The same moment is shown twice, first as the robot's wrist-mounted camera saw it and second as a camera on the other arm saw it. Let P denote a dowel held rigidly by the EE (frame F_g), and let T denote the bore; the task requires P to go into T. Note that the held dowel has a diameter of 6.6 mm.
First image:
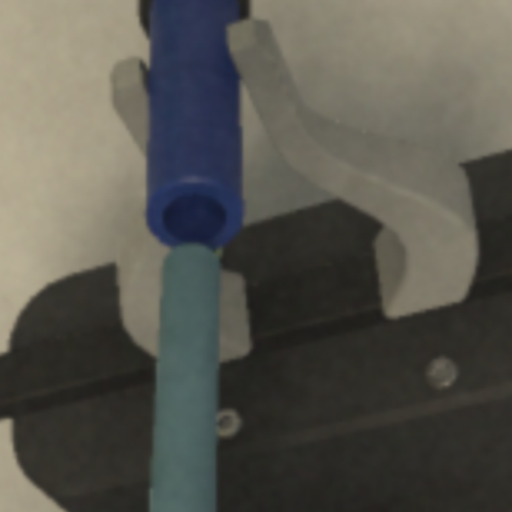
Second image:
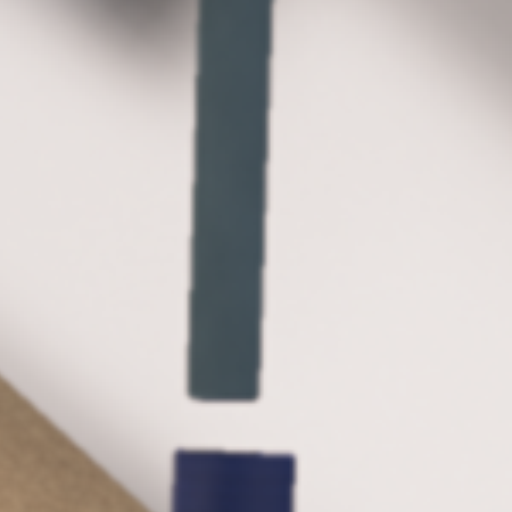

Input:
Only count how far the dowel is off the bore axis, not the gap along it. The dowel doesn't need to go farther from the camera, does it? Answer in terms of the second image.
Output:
Yes, it does.

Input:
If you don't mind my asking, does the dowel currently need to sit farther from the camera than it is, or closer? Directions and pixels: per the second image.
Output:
farther

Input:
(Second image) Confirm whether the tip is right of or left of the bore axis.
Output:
Left

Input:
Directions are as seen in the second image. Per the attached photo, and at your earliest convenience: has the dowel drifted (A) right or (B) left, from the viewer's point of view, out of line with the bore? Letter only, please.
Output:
B

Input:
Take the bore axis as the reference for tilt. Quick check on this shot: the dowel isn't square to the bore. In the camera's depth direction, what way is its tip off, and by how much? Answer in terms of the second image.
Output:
Toward the camera, 2°
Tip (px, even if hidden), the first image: (191, 264)
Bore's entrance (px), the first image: (194, 218)
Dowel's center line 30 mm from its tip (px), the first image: (183, 472)
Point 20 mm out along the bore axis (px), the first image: (194, 354)
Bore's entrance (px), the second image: (235, 450)
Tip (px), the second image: (223, 401)
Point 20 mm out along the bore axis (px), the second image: (245, 222)
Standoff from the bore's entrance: 4 mm
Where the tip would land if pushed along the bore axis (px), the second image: (220, 450)
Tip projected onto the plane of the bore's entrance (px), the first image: (191, 236)

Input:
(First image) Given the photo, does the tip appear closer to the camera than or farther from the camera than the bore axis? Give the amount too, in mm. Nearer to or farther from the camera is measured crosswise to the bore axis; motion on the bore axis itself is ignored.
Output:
Farther, 3 mm
